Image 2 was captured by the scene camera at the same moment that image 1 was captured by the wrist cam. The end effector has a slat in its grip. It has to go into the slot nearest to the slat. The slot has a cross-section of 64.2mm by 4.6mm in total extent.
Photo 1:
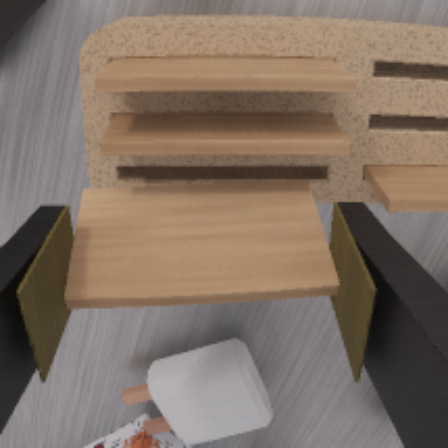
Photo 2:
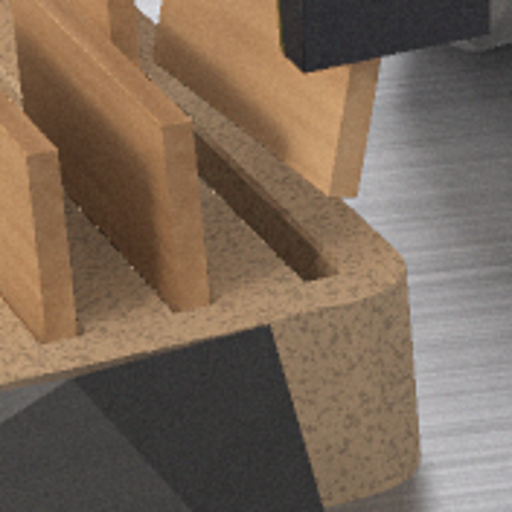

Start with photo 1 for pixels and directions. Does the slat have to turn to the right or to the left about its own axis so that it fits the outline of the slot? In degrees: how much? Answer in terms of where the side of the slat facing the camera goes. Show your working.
Across its leading end, its midline runs from [84, 193] to [306, 183]
Matched to the slot, that would run from [84, 192] to [306, 184]
So it's rolled about 1° to the left
=> 1° right
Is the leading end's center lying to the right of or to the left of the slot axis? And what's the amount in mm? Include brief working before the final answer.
Leading end at [195, 188], slot at [223, 173]
Gap along the axis ≈ 11.5 mm
Pushed straight in, it lands at [196, 173]
Its miss has a component of 26.6 px to the left
Scale that way ≈ 3.33 px/mm
Offset = 26.6 / 3.33 = 8.0 mm
=> 8.0 mm left
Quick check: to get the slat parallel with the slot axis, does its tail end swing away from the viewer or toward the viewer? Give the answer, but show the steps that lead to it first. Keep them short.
Leading end at [195, 188]
30 mm back along its center line: [200, 267]
If it were straight, that would be at [193, 240]
The difference has a component of 30.0 px away from the viewer
At about 3.67 px/mm, that's 30.0 / 3.67 = 8.2 mm
Its tail end leans asin(8.2 / 30) = 16° that way, so its leading end points toward the viewer
=> toward
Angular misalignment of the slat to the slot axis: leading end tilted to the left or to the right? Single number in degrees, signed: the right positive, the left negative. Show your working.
Leading end at [195, 188]
30 mm back along its center line: [200, 267]
If it were straight, that would be at [193, 240]
The difference has a component of 6.3 px to the right
At about 4.27 px/mm, that's 6.3 / 4.27 = 1.5 mm
Its tail end leans asin(1.5 / 30) = 3° that way, so its leading end points to the left
=> -3
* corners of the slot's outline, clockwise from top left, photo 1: [116, 167], [328, 166], [327, 180], [117, 181]
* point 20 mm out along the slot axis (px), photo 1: [225, 201]
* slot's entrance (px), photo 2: [236, 188]
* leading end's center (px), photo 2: [249, 126]
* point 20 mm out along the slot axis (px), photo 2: [223, 44]
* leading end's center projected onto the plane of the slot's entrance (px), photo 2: [256, 209]
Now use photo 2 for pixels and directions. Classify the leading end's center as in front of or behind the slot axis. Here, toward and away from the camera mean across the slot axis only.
in front
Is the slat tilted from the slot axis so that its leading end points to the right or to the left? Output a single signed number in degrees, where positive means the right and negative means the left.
-14
